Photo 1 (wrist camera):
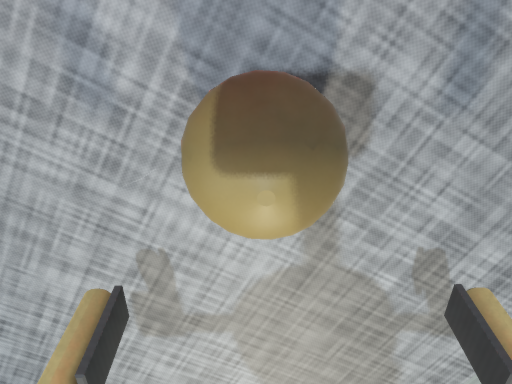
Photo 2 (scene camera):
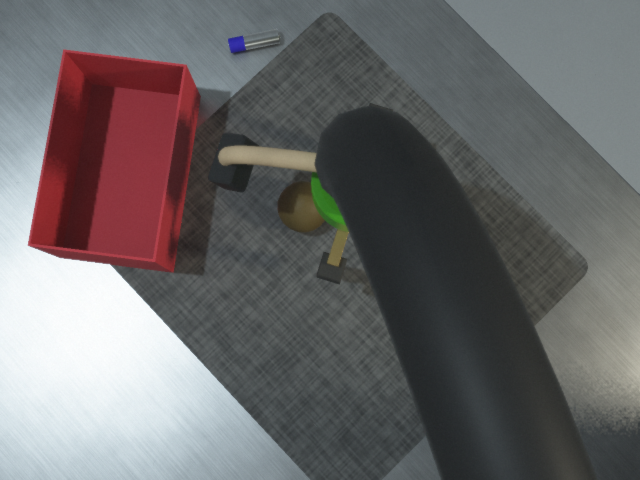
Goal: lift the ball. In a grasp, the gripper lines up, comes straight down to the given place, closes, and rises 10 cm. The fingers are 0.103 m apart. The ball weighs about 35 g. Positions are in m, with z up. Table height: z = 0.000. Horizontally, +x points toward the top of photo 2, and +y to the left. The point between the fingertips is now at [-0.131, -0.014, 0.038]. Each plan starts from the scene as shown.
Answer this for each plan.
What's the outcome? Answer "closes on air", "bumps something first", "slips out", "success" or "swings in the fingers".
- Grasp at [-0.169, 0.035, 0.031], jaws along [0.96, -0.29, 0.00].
bumps something first
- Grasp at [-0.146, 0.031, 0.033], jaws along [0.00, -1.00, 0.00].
slips out
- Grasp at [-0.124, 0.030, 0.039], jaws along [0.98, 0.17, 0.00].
slips out
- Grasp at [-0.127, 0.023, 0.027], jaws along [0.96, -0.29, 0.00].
success
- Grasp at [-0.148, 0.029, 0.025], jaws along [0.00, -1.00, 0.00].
slips out
